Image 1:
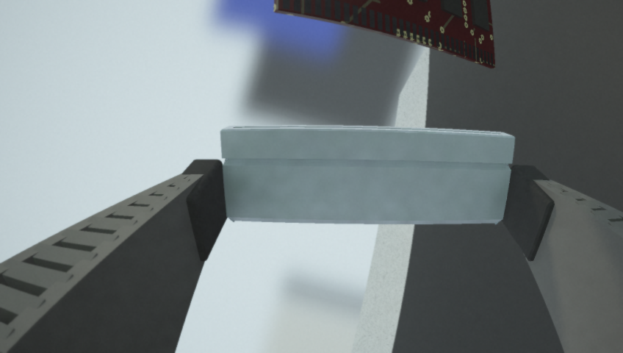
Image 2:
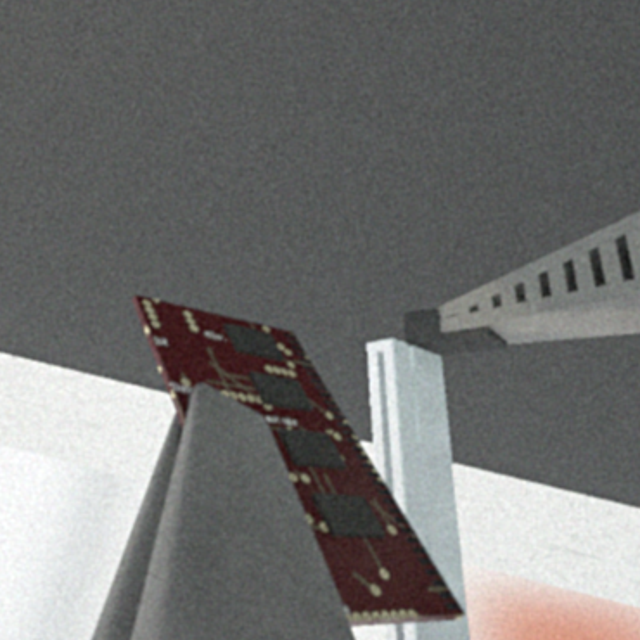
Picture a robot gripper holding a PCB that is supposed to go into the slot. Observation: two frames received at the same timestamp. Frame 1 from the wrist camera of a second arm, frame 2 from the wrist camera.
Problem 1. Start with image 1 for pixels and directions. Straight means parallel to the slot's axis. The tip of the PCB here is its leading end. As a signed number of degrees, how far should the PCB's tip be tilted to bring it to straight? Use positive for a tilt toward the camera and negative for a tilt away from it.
-8°
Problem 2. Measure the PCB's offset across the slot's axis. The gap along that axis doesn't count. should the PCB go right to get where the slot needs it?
no
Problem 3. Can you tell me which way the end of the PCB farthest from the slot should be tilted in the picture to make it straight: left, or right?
Right
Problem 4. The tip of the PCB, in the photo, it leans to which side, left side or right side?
right
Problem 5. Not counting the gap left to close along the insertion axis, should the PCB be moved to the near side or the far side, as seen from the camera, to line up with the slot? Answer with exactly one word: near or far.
far
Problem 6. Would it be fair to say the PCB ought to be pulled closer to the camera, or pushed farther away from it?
pushed
